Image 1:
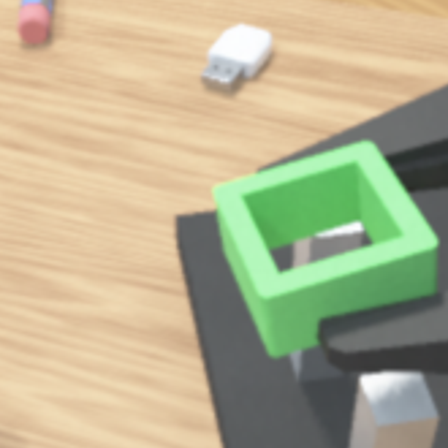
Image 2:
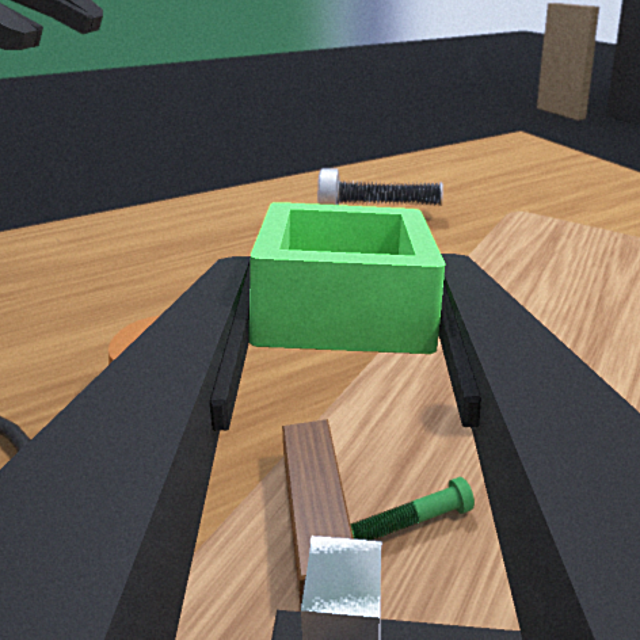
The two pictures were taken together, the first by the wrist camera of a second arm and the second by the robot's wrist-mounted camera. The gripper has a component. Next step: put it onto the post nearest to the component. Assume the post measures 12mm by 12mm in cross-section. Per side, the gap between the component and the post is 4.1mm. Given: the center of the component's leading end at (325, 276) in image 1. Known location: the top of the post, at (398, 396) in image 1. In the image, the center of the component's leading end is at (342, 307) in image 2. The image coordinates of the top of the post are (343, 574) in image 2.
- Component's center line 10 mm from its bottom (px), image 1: (321, 232)
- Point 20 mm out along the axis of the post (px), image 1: (411, 328)
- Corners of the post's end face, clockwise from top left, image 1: (360, 377), (419, 368), (438, 417), (377, 425)
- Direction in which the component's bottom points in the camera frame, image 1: [0.18, 0.71, 0.68]
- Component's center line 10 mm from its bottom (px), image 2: (345, 251)
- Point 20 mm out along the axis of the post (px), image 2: (341, 479)
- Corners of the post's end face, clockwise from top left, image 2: (311, 536), (381, 541), (379, 617), (301, 610)
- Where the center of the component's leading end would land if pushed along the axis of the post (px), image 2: (344, 480)
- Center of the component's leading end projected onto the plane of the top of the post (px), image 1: (311, 414)
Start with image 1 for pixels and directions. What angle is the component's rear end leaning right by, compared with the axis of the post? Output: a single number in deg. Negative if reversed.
-8
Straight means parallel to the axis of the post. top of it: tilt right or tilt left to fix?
right
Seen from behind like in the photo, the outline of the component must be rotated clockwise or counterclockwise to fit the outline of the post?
clockwise
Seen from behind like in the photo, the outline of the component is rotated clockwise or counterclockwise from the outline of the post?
counterclockwise
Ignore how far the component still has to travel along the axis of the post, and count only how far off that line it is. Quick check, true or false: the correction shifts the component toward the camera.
False
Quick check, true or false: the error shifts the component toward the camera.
True
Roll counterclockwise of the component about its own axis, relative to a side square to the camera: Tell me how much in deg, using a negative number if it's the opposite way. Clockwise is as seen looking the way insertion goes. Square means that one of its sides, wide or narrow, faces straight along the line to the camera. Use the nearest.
16
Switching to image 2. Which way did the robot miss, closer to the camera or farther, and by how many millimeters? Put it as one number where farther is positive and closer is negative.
+18 mm
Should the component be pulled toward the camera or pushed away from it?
pulled
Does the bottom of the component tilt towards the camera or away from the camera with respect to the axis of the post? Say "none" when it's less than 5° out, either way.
Towards
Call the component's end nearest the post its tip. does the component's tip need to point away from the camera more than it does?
yes
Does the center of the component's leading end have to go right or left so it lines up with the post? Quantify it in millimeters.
1 mm left
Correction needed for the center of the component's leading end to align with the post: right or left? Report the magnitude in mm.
1 mm left
